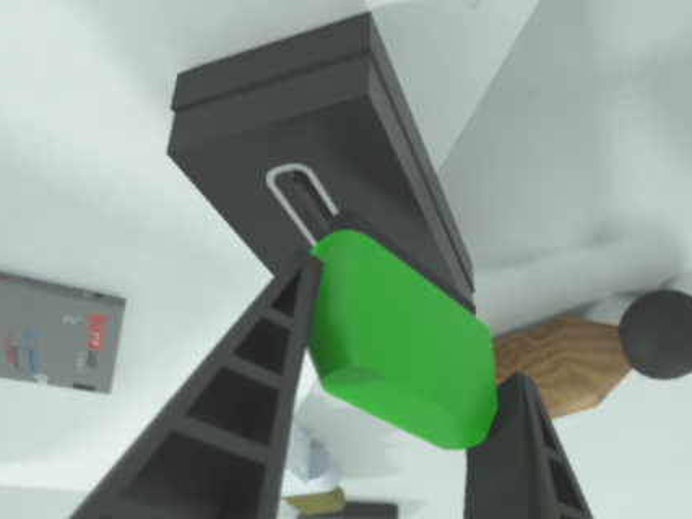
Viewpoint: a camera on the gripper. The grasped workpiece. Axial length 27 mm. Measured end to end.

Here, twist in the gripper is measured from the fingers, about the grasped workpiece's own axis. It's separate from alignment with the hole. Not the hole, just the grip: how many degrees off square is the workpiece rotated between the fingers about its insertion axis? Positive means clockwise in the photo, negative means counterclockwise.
12°
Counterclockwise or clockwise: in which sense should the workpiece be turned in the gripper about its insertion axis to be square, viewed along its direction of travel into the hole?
Counterclockwise
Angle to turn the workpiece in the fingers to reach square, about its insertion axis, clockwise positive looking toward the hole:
-12°
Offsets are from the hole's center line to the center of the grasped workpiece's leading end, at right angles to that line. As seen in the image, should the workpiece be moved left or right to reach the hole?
Left
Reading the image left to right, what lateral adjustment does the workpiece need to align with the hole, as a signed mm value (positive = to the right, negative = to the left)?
-12.6 mm
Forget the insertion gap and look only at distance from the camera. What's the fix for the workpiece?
Move it away from the camera.
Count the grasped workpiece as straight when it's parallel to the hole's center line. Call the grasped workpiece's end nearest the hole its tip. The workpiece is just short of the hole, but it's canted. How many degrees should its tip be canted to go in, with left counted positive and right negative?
+2°
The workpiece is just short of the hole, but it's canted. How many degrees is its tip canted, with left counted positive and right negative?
-2°
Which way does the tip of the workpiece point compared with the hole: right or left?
Right
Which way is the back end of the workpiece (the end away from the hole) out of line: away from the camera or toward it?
Toward it
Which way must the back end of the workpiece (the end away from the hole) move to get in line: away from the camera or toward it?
Away from the camera
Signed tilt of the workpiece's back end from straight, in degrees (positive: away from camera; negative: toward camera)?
-3°
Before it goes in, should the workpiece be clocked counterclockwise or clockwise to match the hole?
clockwise
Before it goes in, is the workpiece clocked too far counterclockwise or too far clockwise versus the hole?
counterclockwise
